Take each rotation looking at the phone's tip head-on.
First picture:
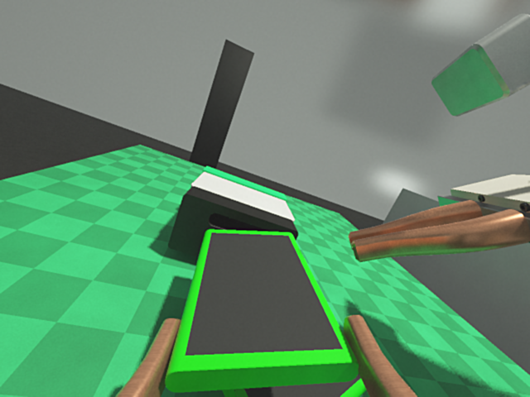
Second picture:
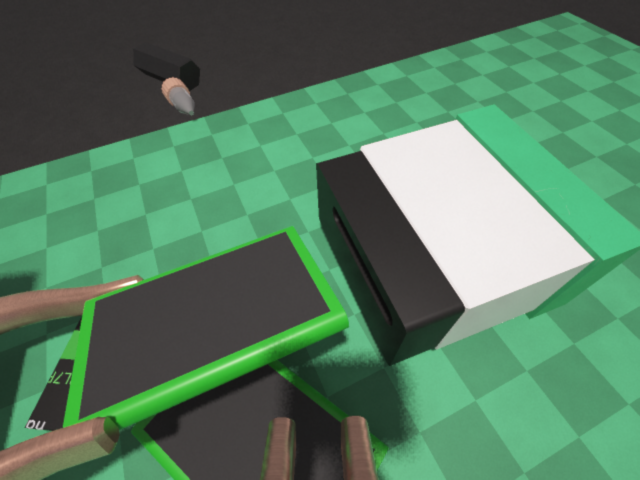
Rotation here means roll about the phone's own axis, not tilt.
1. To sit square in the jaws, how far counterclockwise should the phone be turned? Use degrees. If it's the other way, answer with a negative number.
-6
